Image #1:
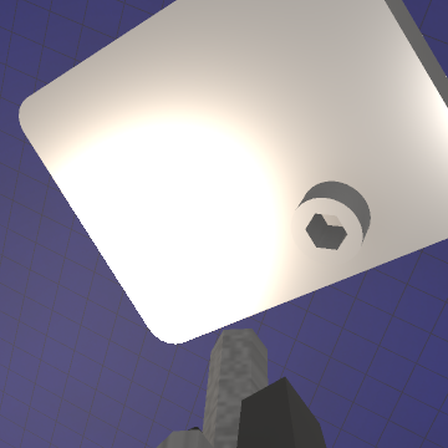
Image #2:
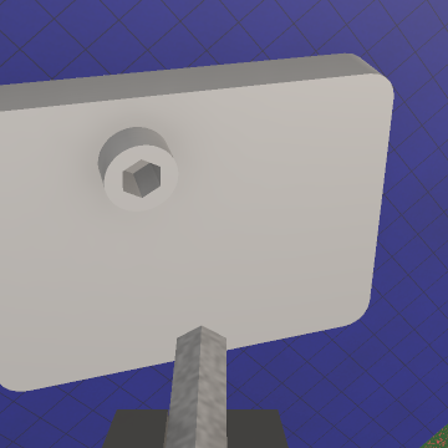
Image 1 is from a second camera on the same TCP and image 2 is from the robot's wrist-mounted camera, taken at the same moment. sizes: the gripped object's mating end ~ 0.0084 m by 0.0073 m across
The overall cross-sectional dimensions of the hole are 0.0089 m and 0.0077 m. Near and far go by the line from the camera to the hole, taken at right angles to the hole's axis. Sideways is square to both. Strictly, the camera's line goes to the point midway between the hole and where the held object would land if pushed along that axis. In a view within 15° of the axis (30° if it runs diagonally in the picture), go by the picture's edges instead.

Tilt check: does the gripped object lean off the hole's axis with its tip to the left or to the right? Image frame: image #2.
Right

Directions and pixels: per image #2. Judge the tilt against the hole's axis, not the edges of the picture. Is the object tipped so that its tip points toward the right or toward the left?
Its tip points toward the right.

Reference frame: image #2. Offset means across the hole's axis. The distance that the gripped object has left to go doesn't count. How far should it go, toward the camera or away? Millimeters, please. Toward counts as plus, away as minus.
+4 mm

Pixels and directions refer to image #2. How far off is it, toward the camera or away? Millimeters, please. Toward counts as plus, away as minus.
-4 mm

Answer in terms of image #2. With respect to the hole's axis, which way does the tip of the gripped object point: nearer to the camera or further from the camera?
Further

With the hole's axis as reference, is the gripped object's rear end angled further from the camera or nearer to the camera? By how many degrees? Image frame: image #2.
Nearer, 13°

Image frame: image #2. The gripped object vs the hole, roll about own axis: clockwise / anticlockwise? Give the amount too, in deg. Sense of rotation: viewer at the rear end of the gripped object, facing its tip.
0°
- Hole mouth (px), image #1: (326, 231)
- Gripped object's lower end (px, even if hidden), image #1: (239, 348)
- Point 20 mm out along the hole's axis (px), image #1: (299, 283)
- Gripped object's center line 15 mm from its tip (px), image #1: (235, 418)
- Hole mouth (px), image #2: (141, 178)
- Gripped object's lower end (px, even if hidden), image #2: (201, 348)
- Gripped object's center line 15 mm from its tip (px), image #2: (198, 418)
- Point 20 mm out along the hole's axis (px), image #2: (163, 234)
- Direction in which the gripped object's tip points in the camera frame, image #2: [0.00, -0.25, 0.97]
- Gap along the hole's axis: 45 mm
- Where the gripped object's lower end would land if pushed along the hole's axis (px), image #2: (143, 195)
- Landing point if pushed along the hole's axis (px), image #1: (315, 216)

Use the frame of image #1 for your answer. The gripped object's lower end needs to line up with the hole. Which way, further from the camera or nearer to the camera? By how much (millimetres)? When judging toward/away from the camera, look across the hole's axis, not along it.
Further, 2 mm

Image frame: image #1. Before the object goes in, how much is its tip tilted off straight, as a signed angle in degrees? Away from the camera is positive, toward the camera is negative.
+10°

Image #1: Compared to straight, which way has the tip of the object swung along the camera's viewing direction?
Away from the camera
